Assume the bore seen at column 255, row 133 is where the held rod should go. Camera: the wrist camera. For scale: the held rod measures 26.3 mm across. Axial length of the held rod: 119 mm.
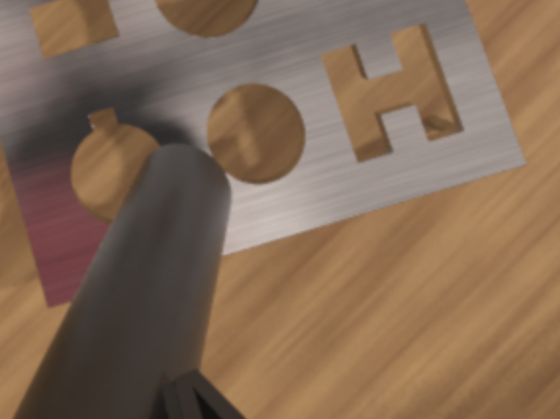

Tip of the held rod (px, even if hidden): [184, 187]
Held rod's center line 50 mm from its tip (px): [151, 282]
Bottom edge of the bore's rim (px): [257, 184]
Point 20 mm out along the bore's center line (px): [273, 150]
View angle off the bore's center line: 17.6 degrees
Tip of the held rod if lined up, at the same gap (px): [267, 143]
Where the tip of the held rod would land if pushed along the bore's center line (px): [177, 175]
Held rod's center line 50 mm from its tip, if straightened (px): [220, 256]
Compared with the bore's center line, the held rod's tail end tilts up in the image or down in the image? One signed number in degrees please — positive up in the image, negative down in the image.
-7.6
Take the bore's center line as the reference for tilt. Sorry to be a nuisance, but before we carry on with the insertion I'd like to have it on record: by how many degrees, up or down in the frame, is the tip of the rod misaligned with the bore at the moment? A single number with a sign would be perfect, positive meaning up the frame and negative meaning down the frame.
+7.6°
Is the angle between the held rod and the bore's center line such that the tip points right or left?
Right
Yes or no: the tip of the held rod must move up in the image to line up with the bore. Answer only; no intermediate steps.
Yes
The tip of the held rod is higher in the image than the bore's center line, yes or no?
No
